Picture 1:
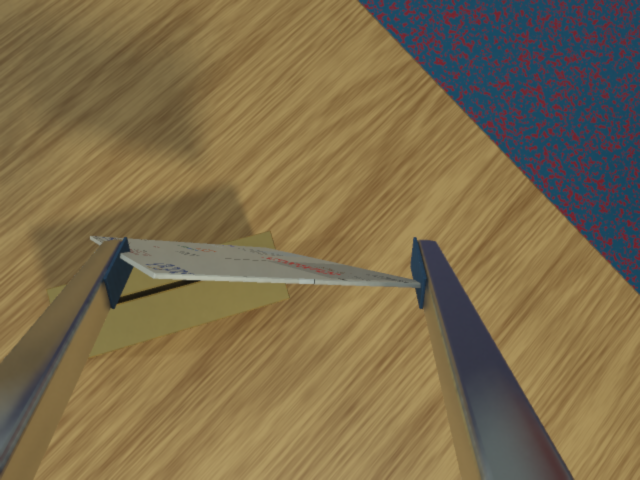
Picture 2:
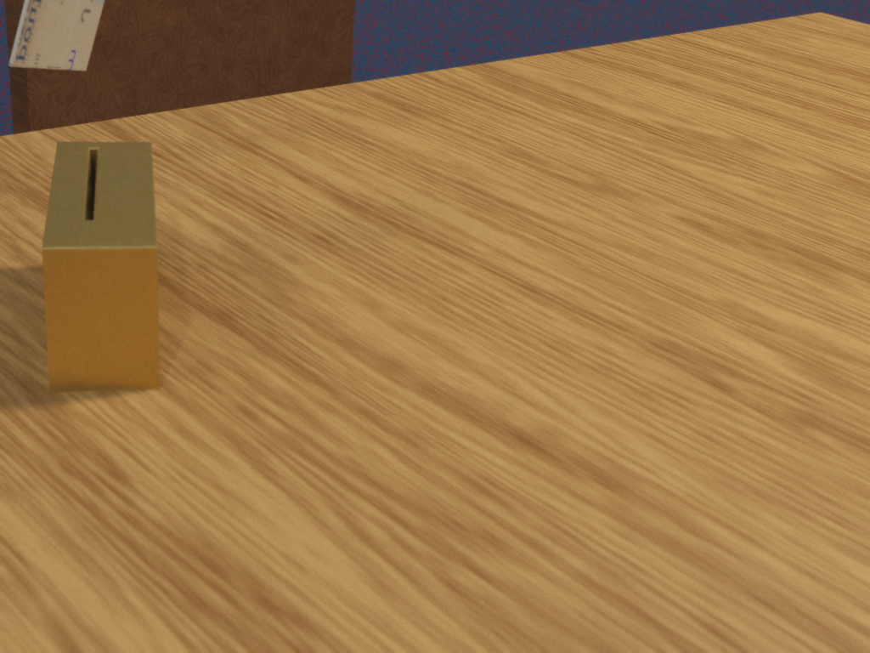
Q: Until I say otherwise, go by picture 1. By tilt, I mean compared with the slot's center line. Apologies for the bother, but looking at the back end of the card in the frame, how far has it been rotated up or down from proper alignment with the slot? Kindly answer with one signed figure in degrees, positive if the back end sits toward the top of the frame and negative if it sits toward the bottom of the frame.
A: -12°

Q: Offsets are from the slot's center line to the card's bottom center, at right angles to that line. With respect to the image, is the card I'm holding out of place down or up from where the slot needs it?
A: up

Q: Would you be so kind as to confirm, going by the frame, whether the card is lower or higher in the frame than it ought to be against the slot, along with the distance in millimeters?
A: Higher, 9 mm

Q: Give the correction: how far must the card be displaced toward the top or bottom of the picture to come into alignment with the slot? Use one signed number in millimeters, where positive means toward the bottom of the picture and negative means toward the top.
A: +9 mm

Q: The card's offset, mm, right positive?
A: -2 mm

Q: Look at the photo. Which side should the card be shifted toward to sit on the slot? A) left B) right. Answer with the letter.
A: B

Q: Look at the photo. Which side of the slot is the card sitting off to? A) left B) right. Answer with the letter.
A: A

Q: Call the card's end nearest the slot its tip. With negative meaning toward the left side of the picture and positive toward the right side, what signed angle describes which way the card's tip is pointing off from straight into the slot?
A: -15°

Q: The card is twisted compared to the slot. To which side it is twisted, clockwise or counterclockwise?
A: Clockwise

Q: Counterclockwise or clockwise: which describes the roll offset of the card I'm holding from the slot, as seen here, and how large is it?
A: Clockwise, 18°.
